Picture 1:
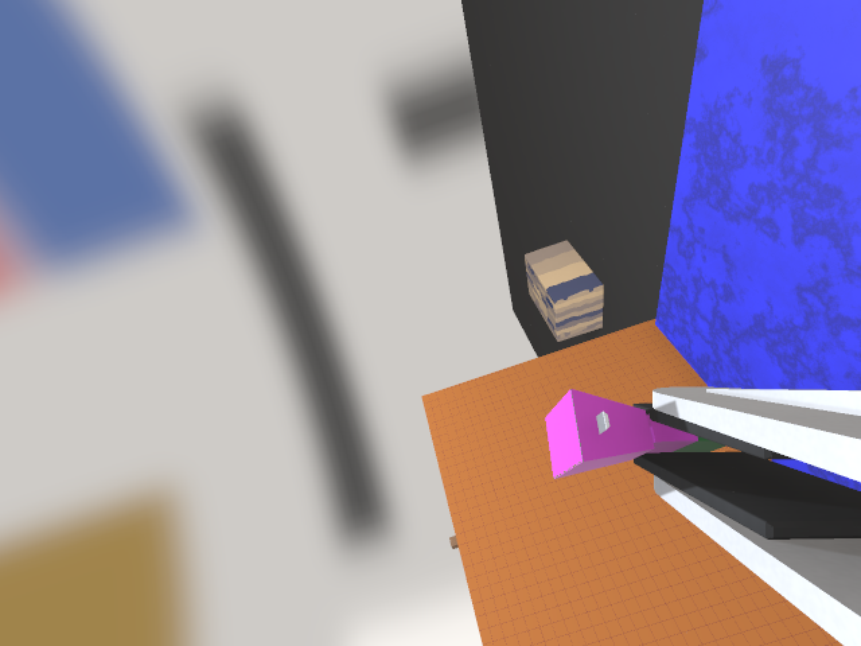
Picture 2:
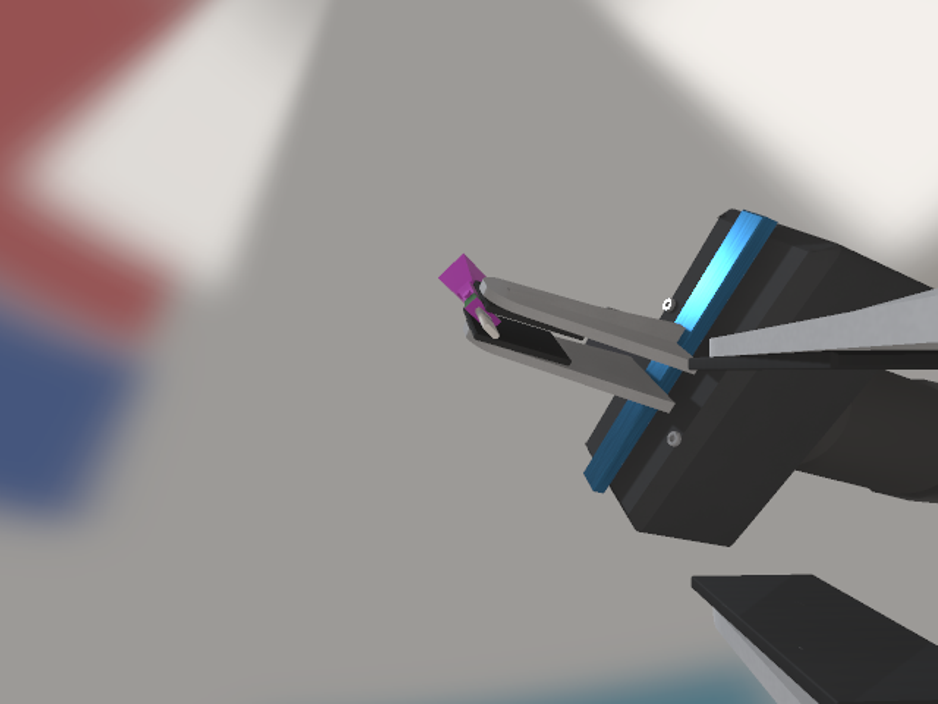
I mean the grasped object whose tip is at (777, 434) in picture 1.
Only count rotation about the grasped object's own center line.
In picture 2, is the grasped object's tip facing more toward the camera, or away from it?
toward

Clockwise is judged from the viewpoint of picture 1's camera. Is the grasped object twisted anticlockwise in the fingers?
yes
